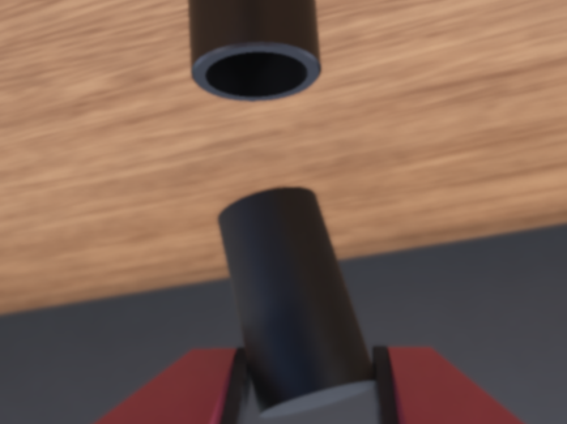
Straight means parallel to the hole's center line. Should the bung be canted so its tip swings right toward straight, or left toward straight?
Right
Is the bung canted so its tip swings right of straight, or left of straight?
Left
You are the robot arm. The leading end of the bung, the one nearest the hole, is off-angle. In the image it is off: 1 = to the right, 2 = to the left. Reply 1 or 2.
2
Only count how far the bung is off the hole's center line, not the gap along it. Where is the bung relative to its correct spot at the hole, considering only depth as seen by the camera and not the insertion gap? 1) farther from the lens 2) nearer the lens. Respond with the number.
2
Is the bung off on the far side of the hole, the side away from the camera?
No
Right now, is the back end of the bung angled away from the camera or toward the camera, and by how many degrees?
Toward the camera, 5 degrees
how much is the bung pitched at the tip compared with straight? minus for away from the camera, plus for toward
-5°
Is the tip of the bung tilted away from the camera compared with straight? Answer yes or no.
yes
